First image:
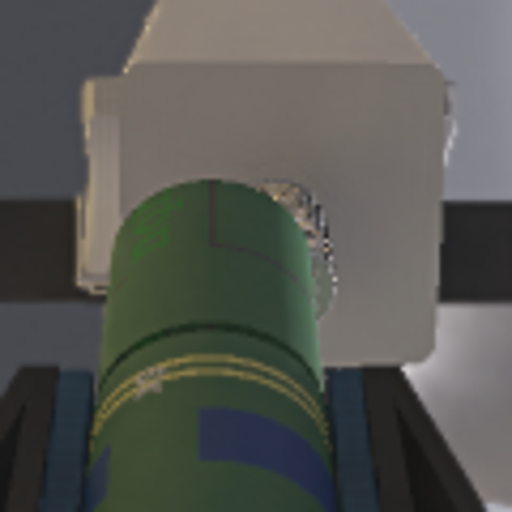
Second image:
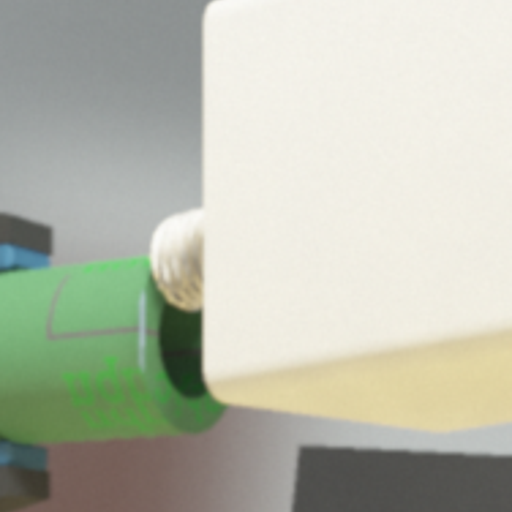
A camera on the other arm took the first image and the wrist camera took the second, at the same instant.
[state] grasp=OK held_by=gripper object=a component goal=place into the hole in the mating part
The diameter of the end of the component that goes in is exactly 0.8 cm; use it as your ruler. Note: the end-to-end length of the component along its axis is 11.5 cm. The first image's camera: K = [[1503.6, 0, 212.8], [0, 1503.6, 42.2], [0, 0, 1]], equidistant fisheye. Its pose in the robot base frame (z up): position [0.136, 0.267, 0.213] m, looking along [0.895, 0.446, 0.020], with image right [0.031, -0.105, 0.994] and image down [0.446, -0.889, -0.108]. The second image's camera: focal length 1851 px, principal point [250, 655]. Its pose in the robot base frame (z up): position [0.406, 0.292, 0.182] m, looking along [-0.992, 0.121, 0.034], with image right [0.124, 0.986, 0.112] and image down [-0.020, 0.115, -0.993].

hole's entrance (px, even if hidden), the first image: [210, 266]
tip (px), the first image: [287, 290]
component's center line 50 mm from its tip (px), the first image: [273, 125]
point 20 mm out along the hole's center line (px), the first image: [210, 143]
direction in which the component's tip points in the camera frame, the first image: [-0.01, 0.21, -0.98]
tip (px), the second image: [183, 263]
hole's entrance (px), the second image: [189, 343]
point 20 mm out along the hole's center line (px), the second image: [396, 324]
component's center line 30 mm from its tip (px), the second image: [467, 202]
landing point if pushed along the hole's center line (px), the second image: [168, 265]
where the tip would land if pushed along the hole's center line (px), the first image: [288, 301]
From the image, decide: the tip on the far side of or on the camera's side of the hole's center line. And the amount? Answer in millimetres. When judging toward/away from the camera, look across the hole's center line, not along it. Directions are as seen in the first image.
far side, 3.6 mm
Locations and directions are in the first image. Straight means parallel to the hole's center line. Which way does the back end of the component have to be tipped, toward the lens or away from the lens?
Toward the lens
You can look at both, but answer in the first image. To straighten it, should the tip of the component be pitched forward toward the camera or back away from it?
The tip should be pitched back away from the camera.
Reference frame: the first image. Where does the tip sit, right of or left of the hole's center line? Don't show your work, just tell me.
right
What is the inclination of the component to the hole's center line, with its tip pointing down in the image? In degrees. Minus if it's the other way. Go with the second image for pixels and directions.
3
